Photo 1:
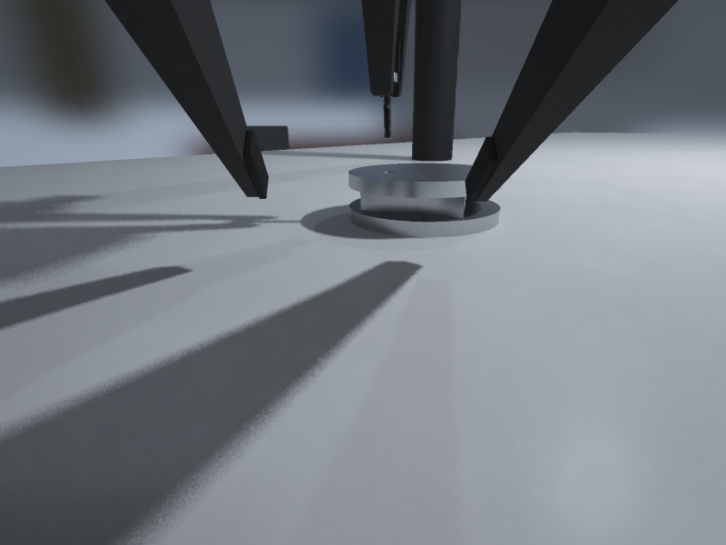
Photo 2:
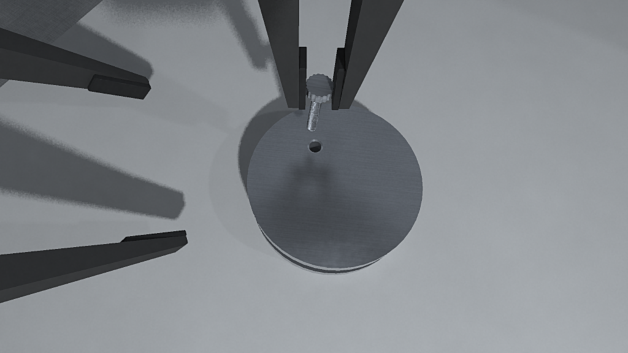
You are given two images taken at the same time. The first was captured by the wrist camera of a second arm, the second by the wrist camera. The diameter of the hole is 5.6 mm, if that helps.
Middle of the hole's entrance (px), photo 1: (389, 172)
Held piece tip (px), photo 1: (387, 138)
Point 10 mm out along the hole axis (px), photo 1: (390, 150)
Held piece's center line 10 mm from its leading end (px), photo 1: (387, 115)
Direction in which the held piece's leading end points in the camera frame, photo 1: [0.02, 0.96, 0.28]
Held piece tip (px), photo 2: (311, 127)
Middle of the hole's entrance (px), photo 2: (315, 146)
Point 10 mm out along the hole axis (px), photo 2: (316, 135)
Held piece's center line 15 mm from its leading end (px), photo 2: (315, 105)
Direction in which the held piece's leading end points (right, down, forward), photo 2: [-0.12, 0.40, 0.91]
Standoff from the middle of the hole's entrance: 16 mm
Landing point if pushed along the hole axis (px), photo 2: (310, 144)
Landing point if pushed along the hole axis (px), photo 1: (387, 172)
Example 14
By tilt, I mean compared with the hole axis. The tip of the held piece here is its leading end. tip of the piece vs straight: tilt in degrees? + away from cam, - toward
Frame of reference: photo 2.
-2°
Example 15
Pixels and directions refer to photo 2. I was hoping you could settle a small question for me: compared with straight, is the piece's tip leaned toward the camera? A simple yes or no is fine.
Yes
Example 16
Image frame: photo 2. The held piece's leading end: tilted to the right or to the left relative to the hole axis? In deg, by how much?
Left, 4°
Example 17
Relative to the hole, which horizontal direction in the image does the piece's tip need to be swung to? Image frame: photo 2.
Right
